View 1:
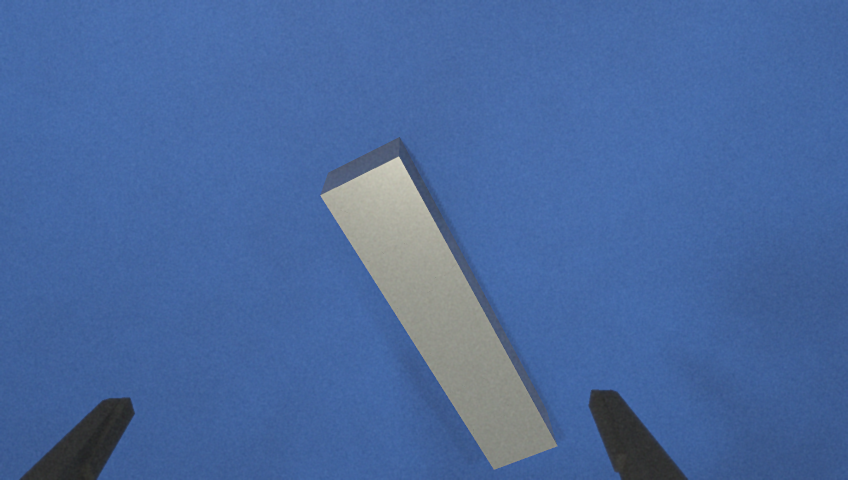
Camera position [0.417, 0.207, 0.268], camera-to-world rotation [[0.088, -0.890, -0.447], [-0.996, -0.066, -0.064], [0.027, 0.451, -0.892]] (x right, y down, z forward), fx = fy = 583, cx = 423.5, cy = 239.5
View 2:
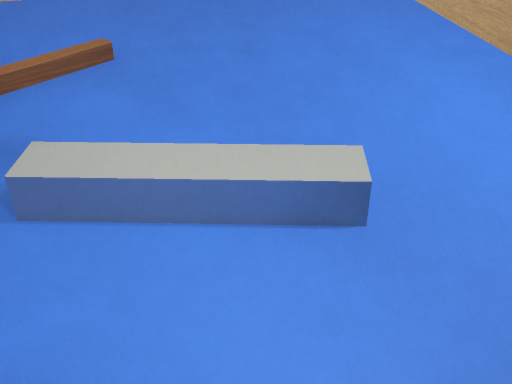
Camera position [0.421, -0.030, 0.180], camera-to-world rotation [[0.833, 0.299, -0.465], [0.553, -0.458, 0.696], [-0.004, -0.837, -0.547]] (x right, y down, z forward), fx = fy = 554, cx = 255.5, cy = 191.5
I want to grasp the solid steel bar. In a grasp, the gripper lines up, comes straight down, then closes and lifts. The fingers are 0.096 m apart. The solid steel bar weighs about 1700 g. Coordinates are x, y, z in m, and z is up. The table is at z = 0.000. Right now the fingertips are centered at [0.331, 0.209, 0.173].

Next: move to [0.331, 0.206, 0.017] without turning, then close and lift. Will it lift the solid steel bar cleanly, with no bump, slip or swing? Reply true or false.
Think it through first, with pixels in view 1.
Open fingertips: [285, 158] and [499, 157]
Their height above the table: 0.017 m
Way in: clear.
The fingers overlap it by 0.012 m from their tips.
They meet a corner or a slope.
That's too steep for friction to hold.
Answer: false
